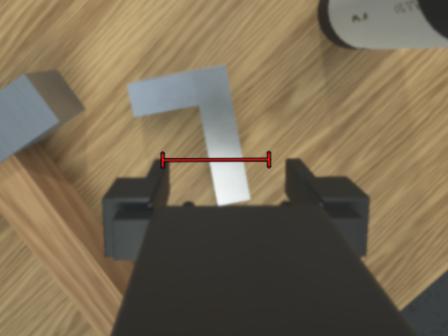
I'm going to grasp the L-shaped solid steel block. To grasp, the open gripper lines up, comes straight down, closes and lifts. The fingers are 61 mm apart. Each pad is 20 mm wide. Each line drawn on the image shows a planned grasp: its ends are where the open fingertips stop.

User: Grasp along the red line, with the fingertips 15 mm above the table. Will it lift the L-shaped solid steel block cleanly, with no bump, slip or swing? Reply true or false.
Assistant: true
